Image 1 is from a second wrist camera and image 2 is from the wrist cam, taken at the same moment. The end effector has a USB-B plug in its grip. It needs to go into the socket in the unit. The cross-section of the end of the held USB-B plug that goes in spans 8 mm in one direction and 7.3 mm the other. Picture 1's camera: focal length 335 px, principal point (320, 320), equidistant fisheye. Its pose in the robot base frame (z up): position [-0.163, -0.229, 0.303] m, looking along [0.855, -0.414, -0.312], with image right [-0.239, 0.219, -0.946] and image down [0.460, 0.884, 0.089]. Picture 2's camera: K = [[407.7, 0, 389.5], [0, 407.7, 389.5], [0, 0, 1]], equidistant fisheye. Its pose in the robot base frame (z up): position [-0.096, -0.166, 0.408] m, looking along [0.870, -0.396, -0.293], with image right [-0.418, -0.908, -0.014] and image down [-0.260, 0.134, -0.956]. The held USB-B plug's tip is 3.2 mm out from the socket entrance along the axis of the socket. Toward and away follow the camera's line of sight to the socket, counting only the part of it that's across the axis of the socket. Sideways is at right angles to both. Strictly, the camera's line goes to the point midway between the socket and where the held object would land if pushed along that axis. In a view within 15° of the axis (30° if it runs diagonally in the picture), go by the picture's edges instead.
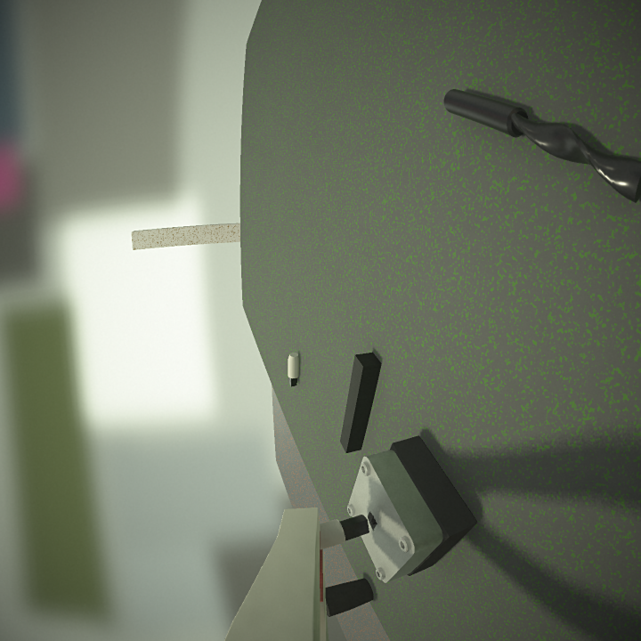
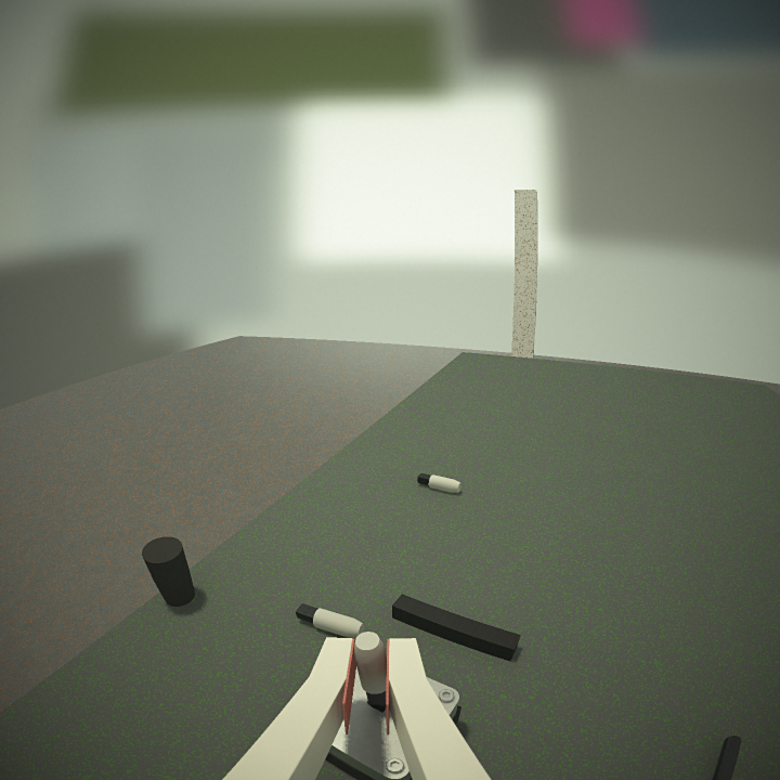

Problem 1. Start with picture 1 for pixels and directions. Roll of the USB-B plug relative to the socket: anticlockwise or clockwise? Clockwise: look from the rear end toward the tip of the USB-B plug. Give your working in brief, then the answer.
Across its tip, its midline runs from (364, 515) to (366, 528)
Matched to the socket, that would run from (366, 519) to (364, 525)
So it's rolled about 33° anticlockwise
Answer: anticlockwise
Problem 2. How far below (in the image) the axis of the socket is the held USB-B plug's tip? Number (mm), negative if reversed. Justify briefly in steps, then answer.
Tip at (365, 522), socket at (371, 520)
Gap along the axis ≈ 3.2 mm
Pushed straight in, it lands at (371, 520)
Its miss has a component of 0.1 px toward the top of the picture
Scale that way ≈ 2.04 px/mm
Offset = 0.1 / 2.04 = 0.0 mm
Answer: 0.0
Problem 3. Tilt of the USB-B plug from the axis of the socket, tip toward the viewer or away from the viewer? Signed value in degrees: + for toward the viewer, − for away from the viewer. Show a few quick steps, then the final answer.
If it were straight, the USB-B plug would be seen about 71° from end-on
It's seen about 76° from end-on
Its rear end leans 76 - 71 = 5° away from the viewer, so its tip points toward the viewer
Answer: 5
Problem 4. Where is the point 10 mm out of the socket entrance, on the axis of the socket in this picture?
(351, 526)
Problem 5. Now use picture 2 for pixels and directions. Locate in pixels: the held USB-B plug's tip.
(379, 697)
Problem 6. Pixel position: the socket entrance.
(379, 701)
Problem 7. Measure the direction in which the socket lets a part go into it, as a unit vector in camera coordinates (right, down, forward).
[0.01, 0.96, 0.29]
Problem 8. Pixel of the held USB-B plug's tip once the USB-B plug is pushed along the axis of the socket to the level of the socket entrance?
(379, 701)
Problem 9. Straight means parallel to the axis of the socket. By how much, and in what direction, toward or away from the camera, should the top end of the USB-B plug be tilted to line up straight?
3° toward the camera
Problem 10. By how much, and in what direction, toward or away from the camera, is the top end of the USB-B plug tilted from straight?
3° away from the camera
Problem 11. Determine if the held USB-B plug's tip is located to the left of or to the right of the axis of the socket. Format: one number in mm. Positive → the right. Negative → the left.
0.0
